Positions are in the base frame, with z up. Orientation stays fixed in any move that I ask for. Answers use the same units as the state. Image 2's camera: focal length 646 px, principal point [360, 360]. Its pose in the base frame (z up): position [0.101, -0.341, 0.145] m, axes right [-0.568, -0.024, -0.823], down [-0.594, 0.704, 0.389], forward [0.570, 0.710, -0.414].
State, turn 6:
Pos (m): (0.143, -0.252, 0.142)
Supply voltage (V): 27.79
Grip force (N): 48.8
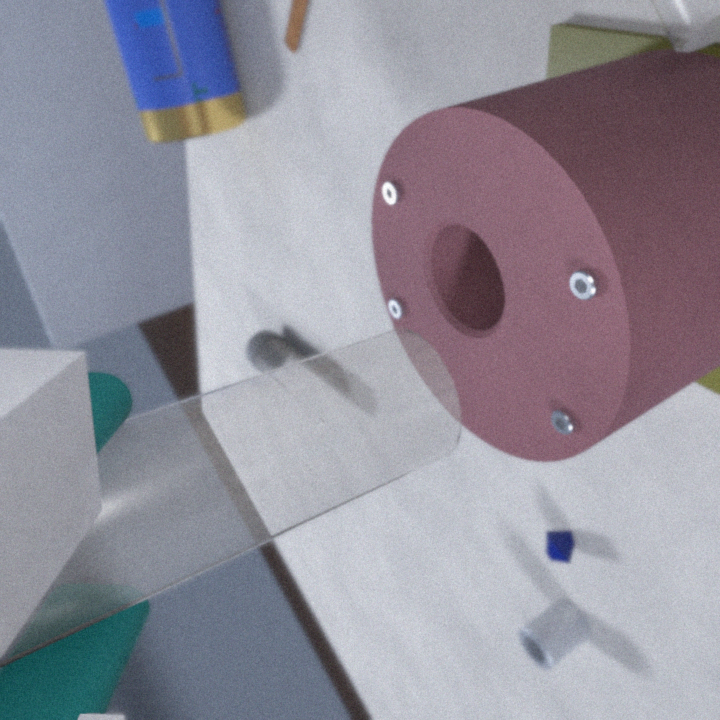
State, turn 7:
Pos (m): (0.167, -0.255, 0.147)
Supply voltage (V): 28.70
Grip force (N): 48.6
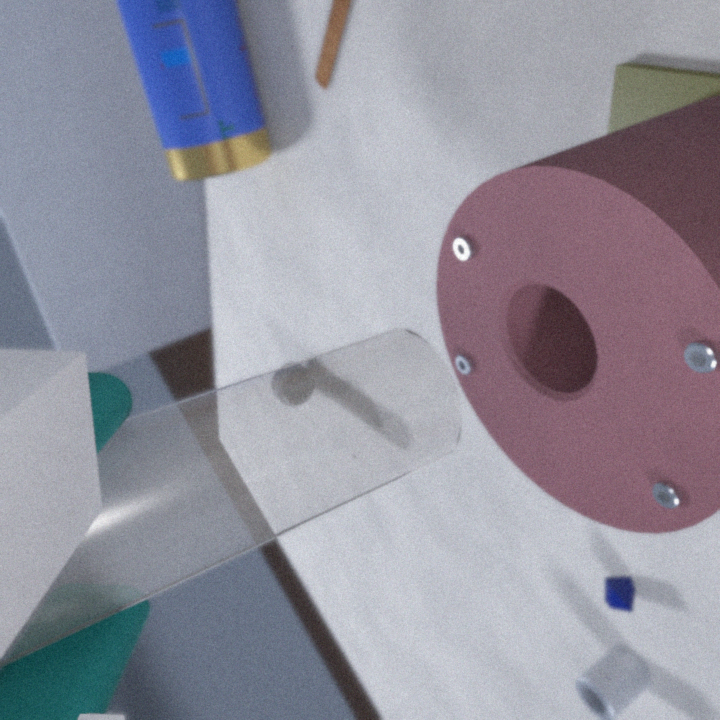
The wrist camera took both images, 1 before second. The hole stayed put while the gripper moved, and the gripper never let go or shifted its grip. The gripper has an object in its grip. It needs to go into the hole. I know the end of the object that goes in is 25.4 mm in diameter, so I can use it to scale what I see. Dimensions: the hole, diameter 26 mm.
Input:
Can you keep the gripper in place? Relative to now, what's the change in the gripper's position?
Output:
(0.000, 0.000, 0.000)
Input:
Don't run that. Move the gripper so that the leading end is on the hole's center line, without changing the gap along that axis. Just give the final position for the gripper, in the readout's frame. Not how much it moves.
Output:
(0.169, -0.246, 0.147)
